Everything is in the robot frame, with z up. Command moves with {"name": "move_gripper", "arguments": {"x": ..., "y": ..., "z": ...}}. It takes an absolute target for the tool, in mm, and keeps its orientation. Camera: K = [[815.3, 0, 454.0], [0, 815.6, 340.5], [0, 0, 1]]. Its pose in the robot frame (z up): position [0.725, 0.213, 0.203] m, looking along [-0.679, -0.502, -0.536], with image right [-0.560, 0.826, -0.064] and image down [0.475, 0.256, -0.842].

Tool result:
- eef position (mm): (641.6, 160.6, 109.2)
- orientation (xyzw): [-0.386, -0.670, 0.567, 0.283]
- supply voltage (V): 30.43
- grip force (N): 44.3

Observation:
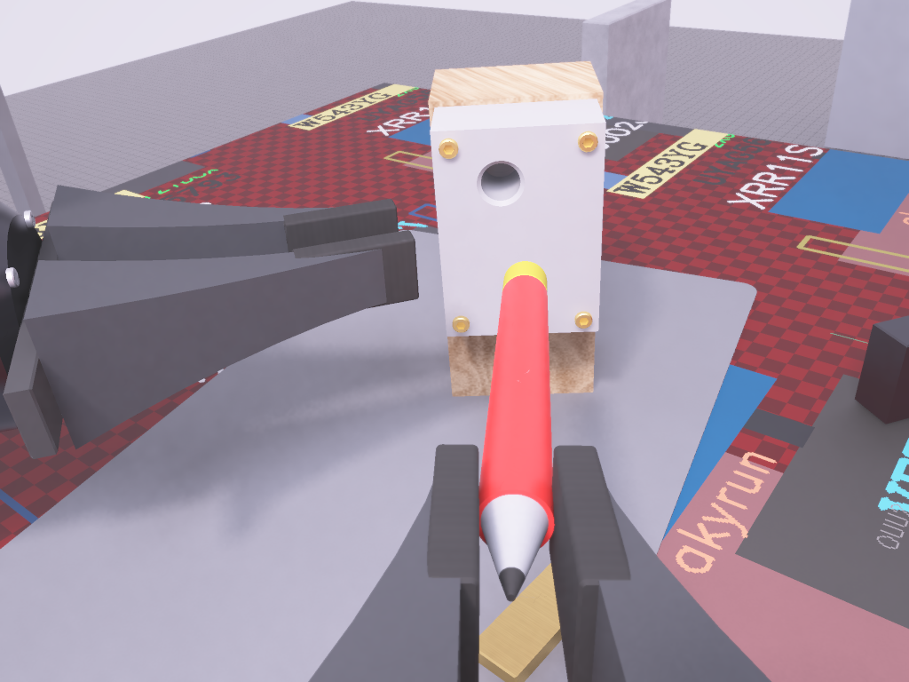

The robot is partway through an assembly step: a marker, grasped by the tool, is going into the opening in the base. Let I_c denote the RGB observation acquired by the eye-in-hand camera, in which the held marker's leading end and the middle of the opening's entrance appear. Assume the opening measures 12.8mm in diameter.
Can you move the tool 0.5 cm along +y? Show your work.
Now at (641.6, 160.6, 109.2)
Move by (0.0, 5.0, 0.0)
x: 641.6 + 0.0 = 641.6
y: 160.6 + 5.0 = 165.6
z: 109.2 + 0.0 = 109.2
Answer: {"name": "move_gripper", "arguments": {"x": 641.6, "y": 165.6, "z": 109.2}}
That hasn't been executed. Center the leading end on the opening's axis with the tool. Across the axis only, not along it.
{"name": "move_gripper", "arguments": {"x": 644.8, "y": 155.5, "z": 119.9}}
